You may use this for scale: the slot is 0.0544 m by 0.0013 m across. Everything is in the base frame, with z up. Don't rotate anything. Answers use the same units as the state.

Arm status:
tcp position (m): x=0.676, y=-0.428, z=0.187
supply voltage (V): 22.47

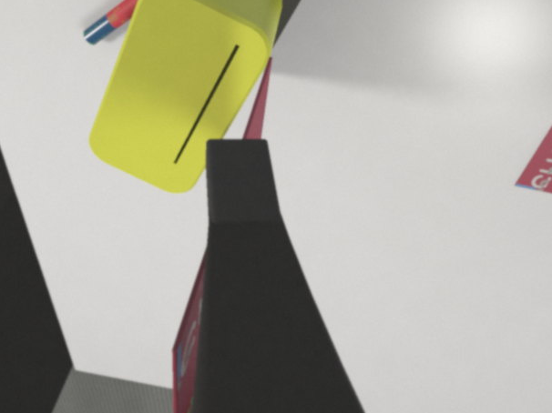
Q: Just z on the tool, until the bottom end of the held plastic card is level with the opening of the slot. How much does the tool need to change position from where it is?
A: x=0.000, y=0.000, z=-0.018
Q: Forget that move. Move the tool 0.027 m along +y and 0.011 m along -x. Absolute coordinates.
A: x=0.665, y=-0.401, z=0.187
